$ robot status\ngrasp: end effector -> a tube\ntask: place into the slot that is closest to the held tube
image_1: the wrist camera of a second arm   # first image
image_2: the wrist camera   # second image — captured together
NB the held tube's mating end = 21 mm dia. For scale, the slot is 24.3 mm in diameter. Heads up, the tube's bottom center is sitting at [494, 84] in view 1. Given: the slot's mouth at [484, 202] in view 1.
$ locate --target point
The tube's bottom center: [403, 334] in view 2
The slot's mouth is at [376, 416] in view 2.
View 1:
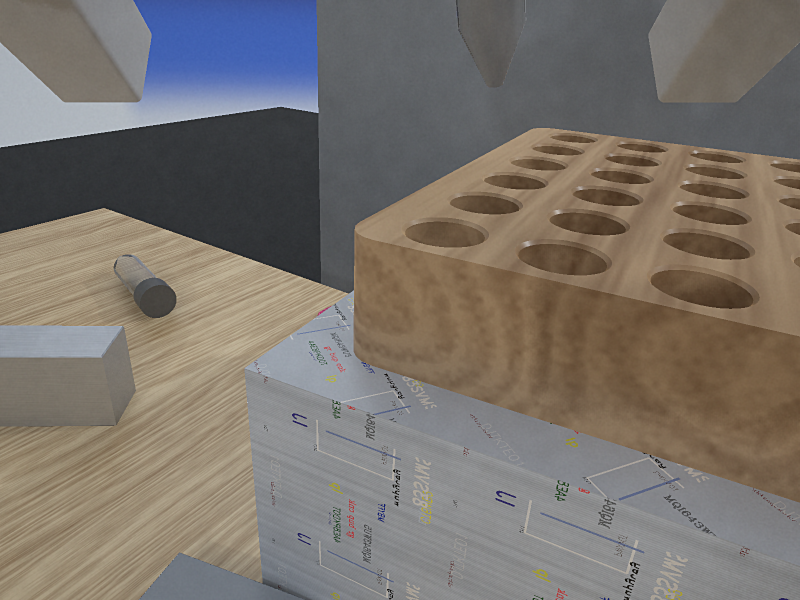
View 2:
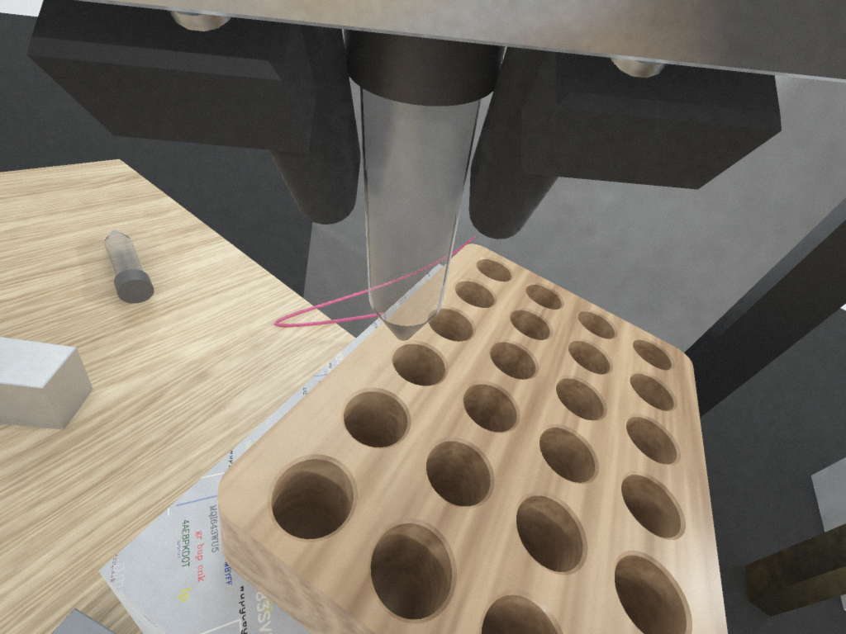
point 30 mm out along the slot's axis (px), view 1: [494, 113]
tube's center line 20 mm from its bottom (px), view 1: [491, 20]
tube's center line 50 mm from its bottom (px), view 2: [412, 204]
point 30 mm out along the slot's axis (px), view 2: [396, 363]
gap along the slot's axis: 38.4 mm
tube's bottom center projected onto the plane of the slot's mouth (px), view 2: [378, 404]
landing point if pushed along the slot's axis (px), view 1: [482, 197]
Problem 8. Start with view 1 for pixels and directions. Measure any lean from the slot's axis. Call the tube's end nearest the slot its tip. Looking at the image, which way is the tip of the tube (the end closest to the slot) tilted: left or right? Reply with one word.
right
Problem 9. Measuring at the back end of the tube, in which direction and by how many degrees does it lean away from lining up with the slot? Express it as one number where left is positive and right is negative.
+9.2°
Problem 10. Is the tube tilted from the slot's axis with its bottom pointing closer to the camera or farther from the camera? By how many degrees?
farther, 13.9 degrees
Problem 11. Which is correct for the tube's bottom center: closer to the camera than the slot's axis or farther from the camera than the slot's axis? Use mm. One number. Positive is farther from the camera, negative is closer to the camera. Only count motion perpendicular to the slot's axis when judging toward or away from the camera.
5.3
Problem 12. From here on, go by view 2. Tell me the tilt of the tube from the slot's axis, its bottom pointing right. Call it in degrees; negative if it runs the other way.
8.7
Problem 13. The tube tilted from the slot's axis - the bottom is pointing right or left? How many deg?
right, 8.7 degrees
